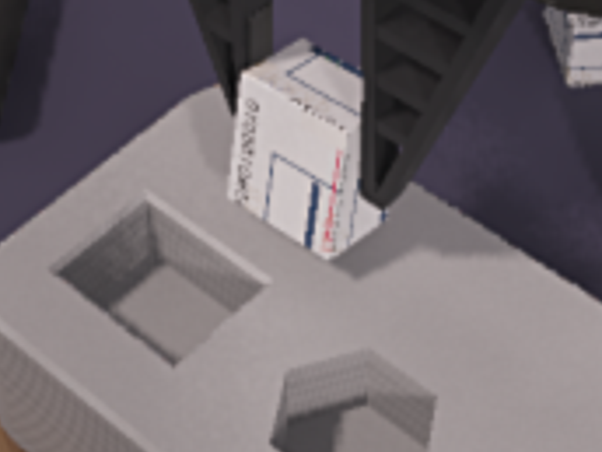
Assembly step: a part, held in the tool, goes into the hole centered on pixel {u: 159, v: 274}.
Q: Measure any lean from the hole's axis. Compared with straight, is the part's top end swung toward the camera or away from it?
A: The top end is swung away from the camera.
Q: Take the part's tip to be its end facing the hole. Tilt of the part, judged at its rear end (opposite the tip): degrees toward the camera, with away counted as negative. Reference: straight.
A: -10°
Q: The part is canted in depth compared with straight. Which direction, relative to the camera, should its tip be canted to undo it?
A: Away from the camera
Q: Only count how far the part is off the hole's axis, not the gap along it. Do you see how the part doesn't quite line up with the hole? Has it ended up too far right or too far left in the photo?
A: It's ended up too far right.
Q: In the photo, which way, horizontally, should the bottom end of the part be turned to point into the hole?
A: Right
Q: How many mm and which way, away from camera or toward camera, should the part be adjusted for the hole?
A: 7.4 mm toward the camera.
